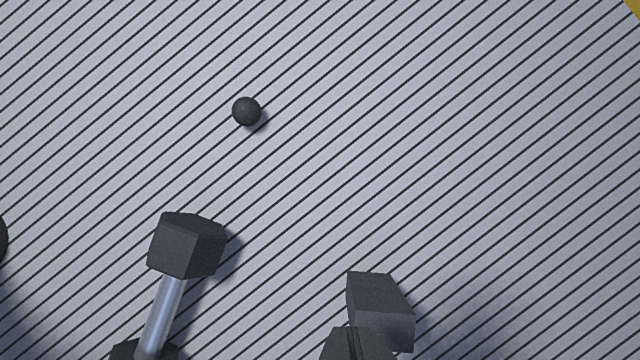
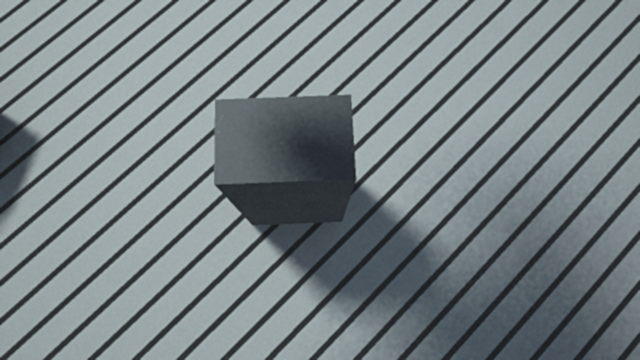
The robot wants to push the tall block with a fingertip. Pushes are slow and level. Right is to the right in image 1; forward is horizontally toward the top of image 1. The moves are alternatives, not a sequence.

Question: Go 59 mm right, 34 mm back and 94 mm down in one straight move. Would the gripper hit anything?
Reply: Yes

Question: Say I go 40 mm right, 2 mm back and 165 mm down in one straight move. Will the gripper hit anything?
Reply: No

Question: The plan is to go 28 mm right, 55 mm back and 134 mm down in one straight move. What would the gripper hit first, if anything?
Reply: The tall block

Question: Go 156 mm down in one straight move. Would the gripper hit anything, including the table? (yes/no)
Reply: no
